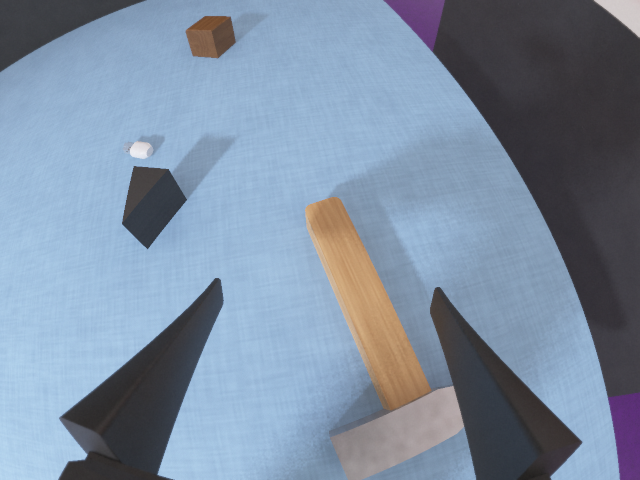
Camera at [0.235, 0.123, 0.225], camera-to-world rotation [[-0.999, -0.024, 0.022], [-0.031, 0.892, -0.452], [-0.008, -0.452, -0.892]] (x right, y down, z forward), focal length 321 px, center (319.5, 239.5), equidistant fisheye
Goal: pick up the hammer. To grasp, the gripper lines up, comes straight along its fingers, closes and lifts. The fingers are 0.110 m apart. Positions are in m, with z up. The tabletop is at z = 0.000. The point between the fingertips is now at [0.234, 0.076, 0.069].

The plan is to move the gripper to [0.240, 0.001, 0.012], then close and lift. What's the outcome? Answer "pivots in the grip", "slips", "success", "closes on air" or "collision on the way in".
pivots in the grip

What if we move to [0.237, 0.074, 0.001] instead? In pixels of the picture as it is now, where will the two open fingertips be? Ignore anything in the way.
[245, 316] and [397, 323]

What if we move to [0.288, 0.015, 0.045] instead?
[174, 213] and [330, 218]

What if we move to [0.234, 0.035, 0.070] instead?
[232, 222] and [425, 229]

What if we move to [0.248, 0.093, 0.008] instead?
[225, 339] and [385, 348]
